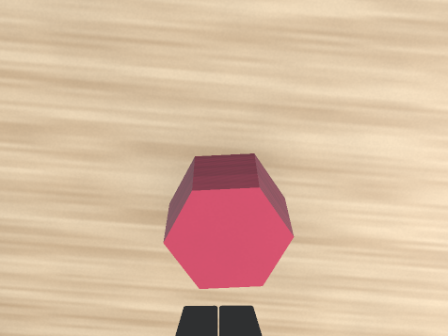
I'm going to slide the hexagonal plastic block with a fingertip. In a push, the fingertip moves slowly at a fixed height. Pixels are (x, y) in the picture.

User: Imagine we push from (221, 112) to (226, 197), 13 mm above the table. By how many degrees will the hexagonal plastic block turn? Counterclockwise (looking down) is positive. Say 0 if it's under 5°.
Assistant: 0
